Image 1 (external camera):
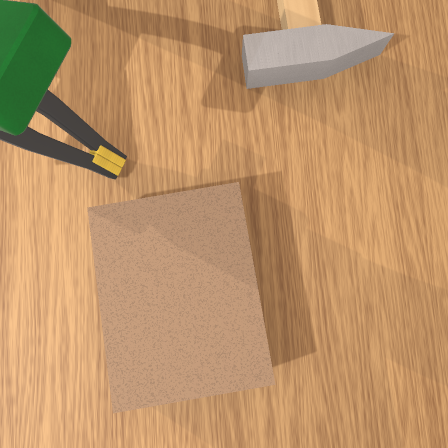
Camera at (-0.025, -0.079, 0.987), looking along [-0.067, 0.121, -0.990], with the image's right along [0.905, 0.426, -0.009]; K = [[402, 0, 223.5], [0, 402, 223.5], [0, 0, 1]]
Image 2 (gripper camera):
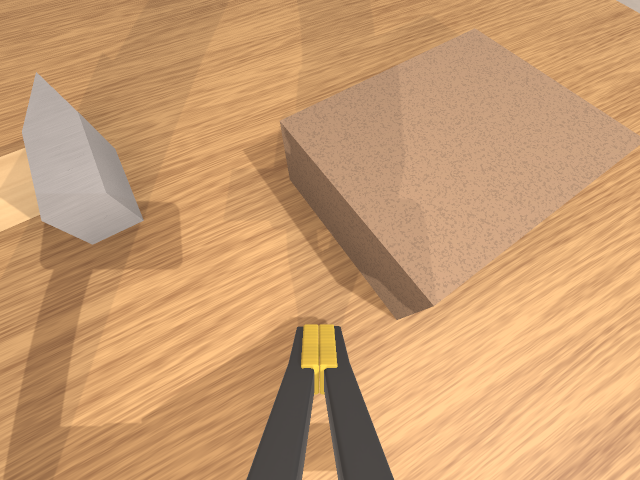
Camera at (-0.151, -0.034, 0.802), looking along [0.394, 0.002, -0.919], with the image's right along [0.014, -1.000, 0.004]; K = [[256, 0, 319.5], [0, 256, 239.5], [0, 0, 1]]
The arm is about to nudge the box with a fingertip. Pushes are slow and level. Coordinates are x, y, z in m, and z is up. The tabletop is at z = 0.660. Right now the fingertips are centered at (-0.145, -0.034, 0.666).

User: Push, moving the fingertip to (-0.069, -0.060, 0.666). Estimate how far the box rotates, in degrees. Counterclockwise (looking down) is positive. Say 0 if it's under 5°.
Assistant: -12

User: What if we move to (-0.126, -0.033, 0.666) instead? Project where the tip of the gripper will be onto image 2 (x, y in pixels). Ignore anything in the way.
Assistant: (316, 297)
